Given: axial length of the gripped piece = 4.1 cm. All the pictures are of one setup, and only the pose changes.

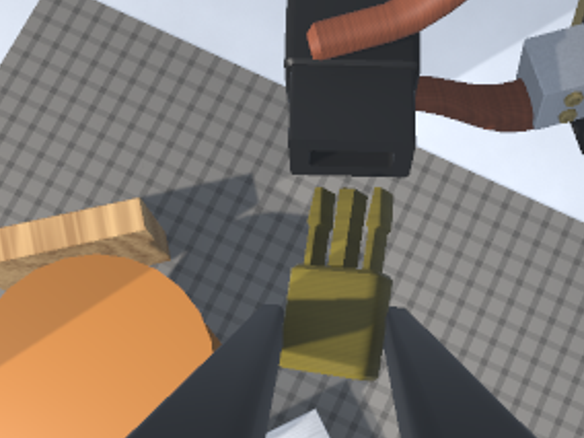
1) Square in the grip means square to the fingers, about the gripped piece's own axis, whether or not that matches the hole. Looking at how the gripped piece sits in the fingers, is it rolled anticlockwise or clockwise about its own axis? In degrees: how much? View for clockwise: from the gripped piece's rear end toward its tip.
Anticlockwise, 31 degrees

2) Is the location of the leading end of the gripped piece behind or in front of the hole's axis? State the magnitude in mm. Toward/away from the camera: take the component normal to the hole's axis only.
In front, 1.6 mm

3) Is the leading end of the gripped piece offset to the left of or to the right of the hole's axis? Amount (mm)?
Right, 0.7 mm

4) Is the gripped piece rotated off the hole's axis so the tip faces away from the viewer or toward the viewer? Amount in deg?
Toward, 15 degrees

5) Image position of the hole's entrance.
(351, 159)

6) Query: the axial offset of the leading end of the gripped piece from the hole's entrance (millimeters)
8.9 mm

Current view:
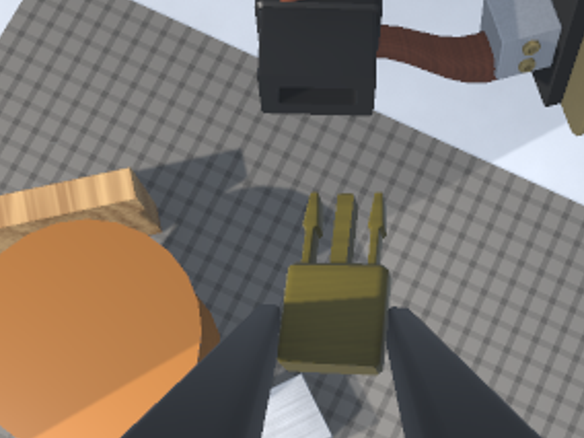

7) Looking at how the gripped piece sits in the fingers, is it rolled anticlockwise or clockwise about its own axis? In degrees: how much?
Anticlockwise, 12 degrees

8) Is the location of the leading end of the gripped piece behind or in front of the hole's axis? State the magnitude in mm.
Behind, 0.2 mm

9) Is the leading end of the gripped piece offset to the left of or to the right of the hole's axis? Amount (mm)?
Right, 7.9 mm

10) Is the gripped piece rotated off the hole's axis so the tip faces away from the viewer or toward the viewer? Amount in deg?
0 degrees

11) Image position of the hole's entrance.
(317, 96)

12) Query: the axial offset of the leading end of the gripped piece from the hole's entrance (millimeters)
27.7 mm

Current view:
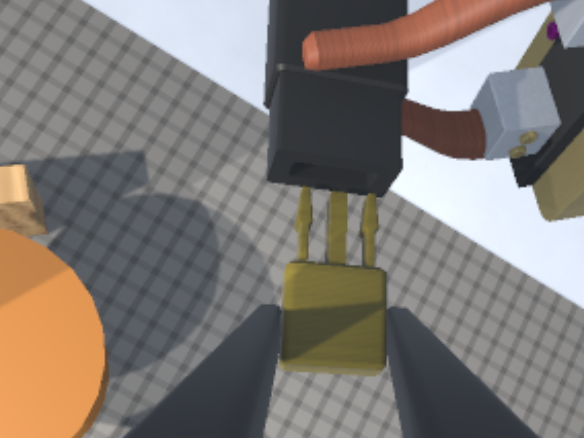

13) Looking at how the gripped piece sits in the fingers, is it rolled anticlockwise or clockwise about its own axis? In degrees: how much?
Clockwise, 9 degrees

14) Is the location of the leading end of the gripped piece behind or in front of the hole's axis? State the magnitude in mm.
Behind, 5.9 mm

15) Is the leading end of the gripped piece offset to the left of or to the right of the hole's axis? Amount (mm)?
Right, 1.0 mm

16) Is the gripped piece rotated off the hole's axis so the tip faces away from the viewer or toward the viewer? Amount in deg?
Toward, 1 degree

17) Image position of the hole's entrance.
(333, 174)

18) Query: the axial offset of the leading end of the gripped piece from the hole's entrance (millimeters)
2.3 mm

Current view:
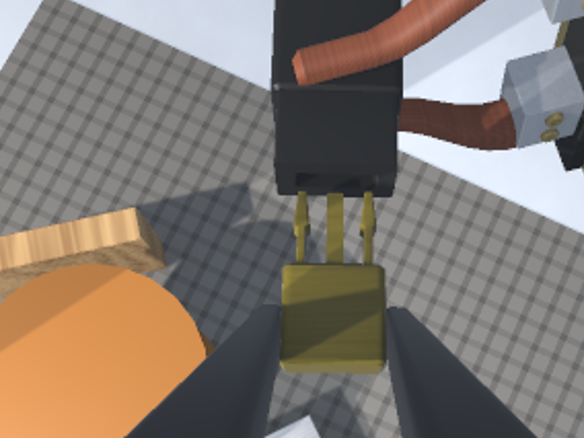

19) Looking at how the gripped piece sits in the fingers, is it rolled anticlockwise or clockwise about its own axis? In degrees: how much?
0 degrees

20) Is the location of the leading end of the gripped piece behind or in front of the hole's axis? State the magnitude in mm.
0.0 mm

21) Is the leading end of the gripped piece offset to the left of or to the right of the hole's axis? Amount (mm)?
0.0 mm

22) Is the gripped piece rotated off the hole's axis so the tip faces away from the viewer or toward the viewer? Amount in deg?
0 degrees

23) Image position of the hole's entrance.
(335, 181)

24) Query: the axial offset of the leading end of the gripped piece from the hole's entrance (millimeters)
4.4 mm

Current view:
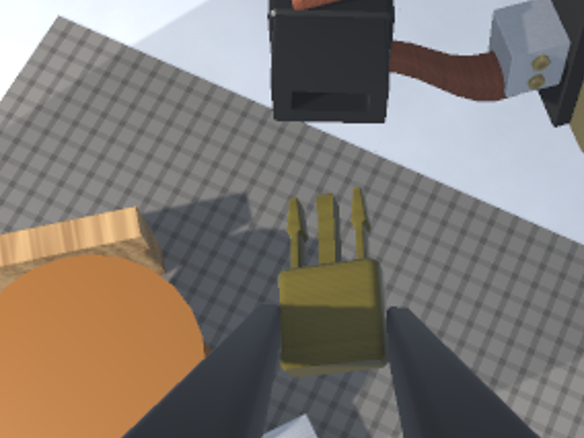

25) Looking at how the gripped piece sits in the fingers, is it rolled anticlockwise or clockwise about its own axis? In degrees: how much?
Anticlockwise, 15 degrees

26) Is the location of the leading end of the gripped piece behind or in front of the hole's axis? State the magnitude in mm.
Behind, 3.0 mm

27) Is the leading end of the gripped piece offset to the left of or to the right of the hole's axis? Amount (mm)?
0.0 mm

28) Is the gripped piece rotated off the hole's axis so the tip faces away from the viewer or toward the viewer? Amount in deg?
Toward, 4 degrees

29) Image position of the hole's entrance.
(329, 101)

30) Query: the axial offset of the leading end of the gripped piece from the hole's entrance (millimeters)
25.8 mm
